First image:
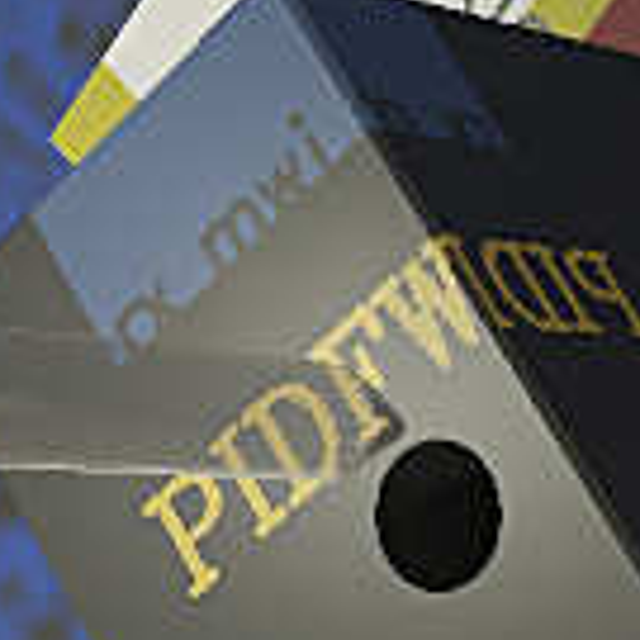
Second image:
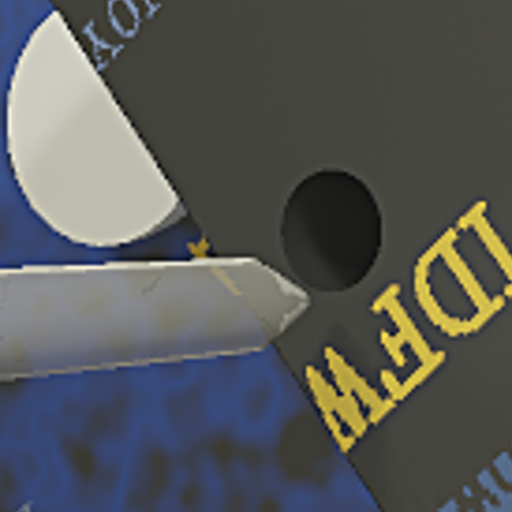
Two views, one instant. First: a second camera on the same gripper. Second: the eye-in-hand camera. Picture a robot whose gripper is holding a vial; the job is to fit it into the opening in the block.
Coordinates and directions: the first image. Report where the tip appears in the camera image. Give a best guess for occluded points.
[393, 427]
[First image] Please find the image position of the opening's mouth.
[437, 515]
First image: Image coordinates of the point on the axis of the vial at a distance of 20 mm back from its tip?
[206, 412]
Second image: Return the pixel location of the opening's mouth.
[330, 231]
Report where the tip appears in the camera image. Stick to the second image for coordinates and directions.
[299, 301]
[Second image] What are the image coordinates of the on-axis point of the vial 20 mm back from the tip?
[148, 312]
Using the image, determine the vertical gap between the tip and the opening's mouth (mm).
5
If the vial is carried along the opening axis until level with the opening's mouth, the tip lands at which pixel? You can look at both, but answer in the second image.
[334, 301]
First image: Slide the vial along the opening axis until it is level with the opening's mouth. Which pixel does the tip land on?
[437, 427]
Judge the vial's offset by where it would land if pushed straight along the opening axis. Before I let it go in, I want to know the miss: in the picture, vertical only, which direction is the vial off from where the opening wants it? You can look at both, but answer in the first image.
Up
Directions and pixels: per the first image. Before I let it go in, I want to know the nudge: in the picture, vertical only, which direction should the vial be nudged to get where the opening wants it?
Down
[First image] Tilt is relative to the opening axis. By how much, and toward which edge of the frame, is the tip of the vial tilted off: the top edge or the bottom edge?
3° toward the bottom edge
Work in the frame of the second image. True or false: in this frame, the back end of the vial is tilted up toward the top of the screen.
False
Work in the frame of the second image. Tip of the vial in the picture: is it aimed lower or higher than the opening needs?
higher
